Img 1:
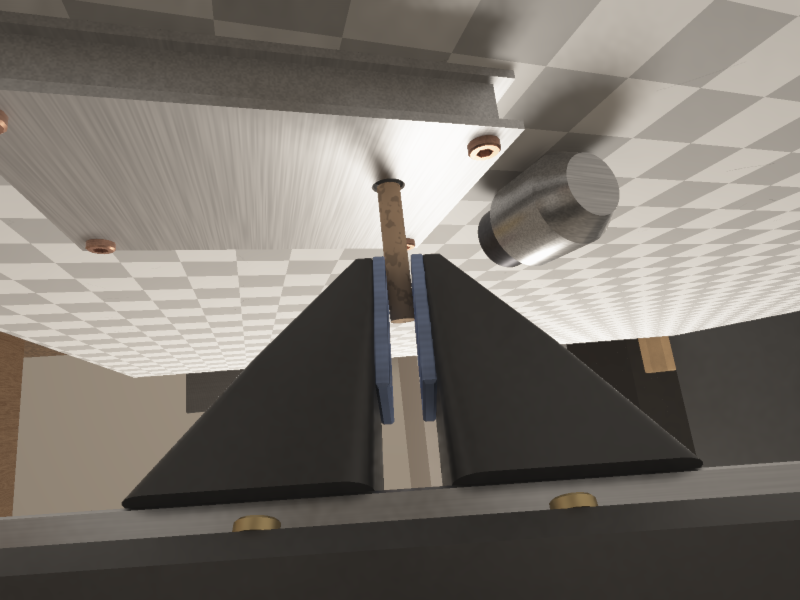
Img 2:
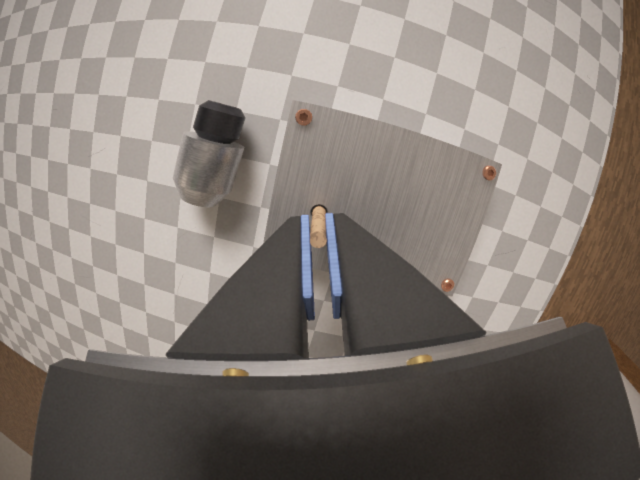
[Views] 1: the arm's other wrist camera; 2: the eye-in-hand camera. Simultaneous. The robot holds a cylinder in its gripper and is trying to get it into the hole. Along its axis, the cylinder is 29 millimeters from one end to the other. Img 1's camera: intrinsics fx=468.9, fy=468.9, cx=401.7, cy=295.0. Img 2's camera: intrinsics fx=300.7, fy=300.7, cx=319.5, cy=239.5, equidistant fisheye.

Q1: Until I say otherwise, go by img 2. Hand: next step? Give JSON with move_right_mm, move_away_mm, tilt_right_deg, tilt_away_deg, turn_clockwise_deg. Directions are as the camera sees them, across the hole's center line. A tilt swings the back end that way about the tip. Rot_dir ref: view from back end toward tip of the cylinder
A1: {"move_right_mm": 0.0, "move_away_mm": 0.2, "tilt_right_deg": 0, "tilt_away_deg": 0, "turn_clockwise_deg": 0}
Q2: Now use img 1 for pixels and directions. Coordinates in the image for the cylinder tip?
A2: x=388, y=187
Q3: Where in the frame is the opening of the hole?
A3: x=388, y=186
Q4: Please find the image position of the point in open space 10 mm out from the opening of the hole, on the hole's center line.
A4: x=393, y=230
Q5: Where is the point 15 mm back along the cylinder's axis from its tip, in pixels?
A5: x=395, y=254
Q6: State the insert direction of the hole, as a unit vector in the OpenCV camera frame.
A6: [-0.11, -0.97, 0.22]
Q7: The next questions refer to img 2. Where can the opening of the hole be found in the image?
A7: x=319, y=213
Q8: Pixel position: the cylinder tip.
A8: x=319, y=212
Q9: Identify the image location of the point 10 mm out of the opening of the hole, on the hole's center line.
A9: x=318, y=220
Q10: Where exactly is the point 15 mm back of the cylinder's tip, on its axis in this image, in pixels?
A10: x=318, y=225
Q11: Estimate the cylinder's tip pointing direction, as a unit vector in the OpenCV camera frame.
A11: [0.01, -0.36, 0.93]
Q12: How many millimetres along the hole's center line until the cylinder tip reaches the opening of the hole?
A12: 0 mm
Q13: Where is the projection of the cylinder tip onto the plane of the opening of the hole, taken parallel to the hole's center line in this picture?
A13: x=319, y=212
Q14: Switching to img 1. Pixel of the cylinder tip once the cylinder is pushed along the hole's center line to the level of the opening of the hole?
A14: x=388, y=186
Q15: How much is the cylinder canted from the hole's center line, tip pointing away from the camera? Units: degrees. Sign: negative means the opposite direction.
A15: 0
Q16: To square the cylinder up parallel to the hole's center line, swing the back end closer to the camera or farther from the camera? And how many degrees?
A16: 0°
